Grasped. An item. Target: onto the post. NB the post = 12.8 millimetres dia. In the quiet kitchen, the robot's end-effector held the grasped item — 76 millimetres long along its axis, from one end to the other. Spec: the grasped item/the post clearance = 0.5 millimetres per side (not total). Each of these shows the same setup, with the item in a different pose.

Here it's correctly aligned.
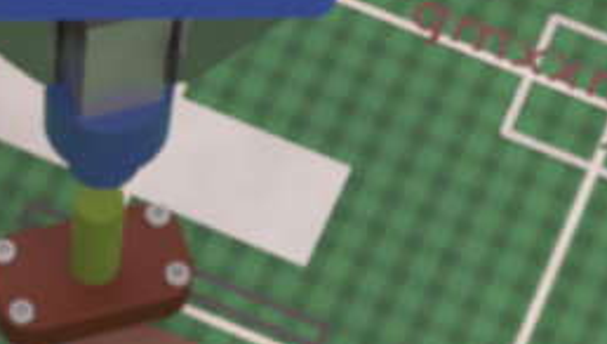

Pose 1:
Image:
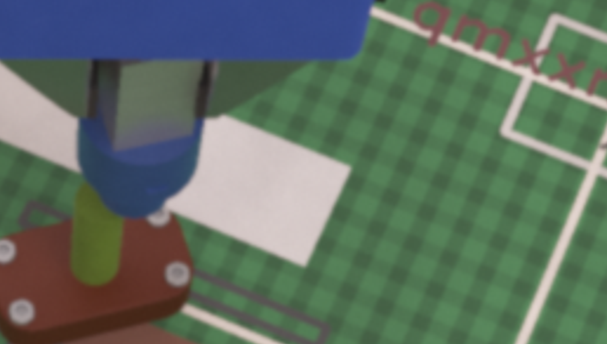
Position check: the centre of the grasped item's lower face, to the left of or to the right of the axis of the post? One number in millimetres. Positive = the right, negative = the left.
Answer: +8.1
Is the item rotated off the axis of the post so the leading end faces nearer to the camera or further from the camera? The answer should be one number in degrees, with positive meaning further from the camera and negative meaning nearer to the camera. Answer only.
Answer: 0
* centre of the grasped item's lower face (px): (133, 186)
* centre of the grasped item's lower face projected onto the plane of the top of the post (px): (133, 192)

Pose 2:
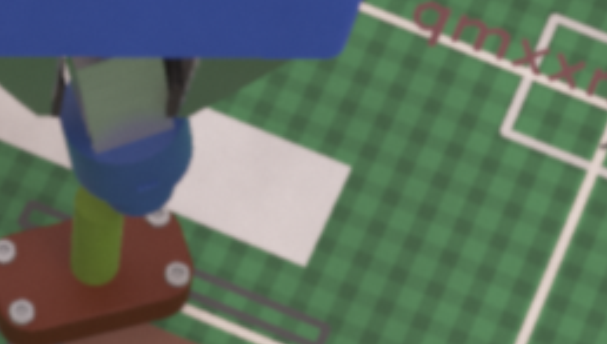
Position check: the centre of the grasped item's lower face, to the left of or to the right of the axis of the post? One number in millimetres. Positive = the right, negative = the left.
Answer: +9.2
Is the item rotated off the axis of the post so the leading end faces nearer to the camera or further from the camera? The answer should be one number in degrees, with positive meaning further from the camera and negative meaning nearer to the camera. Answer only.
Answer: +1
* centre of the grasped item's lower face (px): (138, 184)
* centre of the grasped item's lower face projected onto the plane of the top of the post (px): (136, 199)

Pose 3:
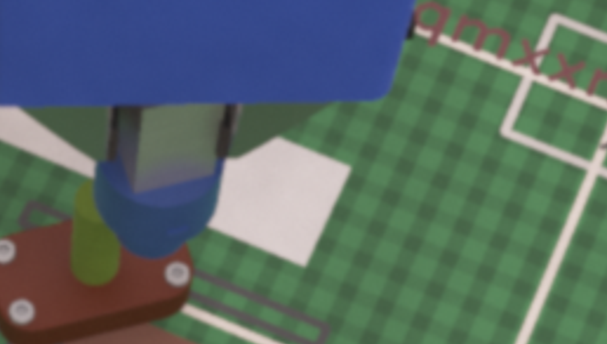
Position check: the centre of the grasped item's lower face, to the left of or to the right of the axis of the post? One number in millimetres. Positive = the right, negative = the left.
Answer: +13.5
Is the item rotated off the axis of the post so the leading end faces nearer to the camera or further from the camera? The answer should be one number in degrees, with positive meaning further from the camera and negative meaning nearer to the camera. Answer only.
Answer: 0
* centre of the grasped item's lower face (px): (151, 225)
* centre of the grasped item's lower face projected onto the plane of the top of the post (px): (149, 243)

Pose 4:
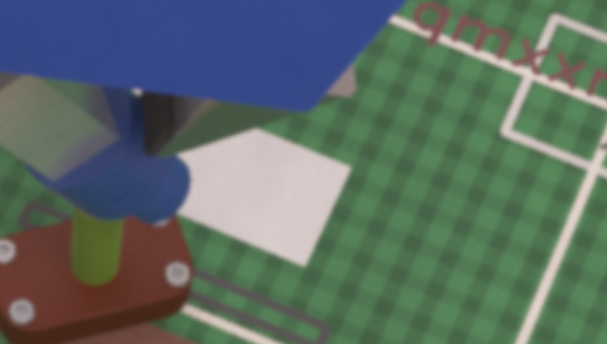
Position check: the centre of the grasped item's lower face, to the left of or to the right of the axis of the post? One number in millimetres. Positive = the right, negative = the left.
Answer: +14.4
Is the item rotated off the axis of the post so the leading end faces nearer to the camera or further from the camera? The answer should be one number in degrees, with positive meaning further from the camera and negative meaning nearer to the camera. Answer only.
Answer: +7
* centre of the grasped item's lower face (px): (159, 189)
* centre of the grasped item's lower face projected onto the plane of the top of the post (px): (155, 215)

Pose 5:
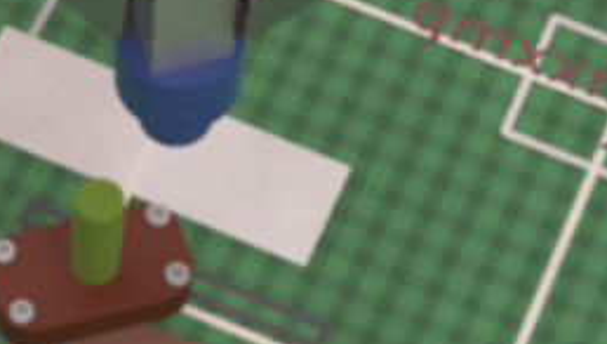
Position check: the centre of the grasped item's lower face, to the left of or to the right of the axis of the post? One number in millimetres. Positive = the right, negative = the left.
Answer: +16.3
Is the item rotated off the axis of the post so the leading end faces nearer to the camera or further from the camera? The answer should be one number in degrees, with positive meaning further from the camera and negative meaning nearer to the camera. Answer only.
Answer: 0
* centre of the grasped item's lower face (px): (175, 114)
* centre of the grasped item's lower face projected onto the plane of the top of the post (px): (168, 170)

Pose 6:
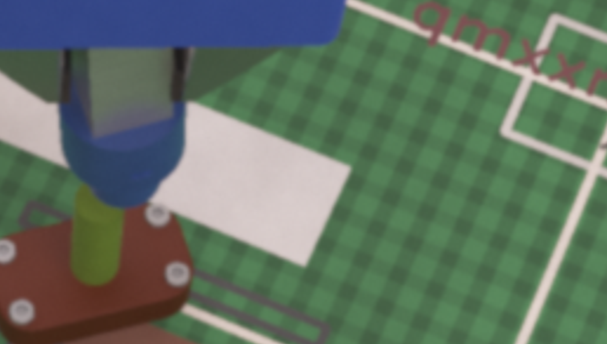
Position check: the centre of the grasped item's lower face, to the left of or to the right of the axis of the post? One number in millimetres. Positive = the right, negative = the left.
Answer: +5.6
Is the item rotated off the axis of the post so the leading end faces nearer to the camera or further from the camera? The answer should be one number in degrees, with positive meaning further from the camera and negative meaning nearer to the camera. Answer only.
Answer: -1
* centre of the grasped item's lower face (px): (124, 176)
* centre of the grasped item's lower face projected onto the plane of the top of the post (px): (122, 199)

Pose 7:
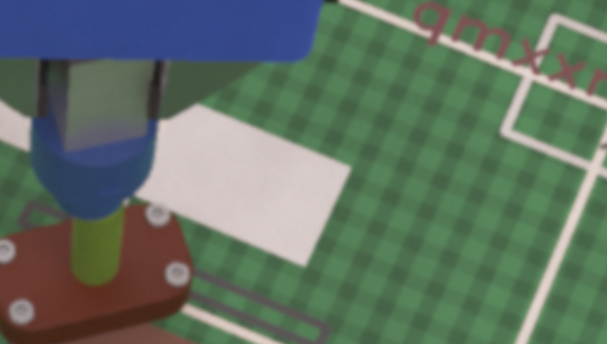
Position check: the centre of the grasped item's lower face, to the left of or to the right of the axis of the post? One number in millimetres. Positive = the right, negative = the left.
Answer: -2.9
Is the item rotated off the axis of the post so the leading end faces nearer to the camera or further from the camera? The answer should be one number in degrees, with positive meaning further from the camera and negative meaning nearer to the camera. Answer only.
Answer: 0
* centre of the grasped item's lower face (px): (89, 187)
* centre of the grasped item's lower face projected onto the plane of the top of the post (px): (87, 209)
